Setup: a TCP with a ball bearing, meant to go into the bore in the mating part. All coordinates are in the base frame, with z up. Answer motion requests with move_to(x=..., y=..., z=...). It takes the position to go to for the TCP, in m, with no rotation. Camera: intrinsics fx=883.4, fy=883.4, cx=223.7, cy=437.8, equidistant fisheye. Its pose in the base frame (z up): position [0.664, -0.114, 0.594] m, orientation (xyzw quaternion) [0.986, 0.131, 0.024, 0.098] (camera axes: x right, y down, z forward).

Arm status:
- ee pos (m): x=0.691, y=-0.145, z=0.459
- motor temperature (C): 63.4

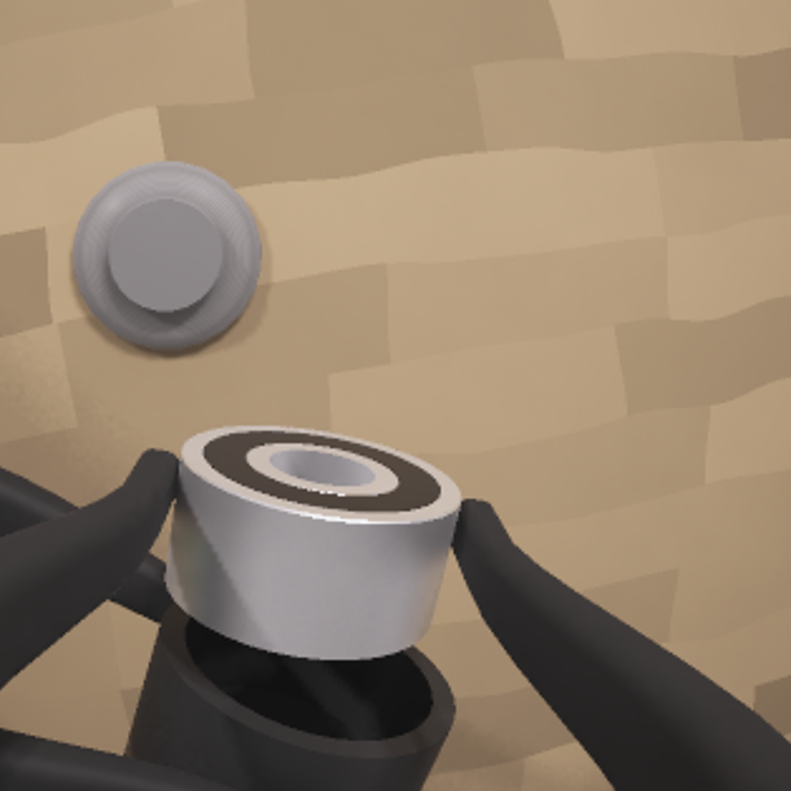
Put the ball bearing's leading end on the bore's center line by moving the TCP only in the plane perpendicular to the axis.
move_to(x=0.697, y=-0.145, z=0.457)
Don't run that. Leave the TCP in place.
move_to(x=0.691, y=-0.145, z=0.459)
